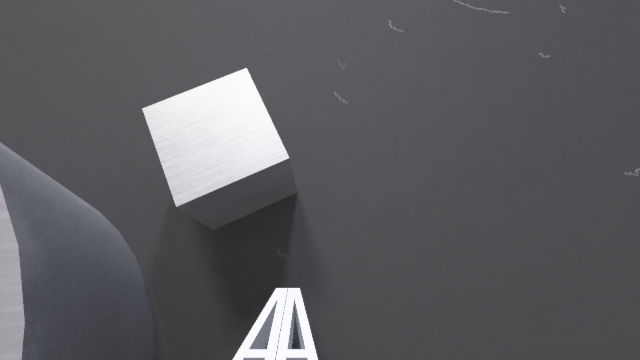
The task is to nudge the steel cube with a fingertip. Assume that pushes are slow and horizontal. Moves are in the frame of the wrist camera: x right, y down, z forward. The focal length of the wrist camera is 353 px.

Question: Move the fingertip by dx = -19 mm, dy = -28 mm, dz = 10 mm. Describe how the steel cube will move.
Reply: It slides, and turns clockwise by about 15° (seen from above).

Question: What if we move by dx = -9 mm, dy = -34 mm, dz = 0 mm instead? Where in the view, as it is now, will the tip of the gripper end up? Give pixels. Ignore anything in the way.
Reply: (256, 175)

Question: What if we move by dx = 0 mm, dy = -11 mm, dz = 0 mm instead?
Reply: (286, 257)
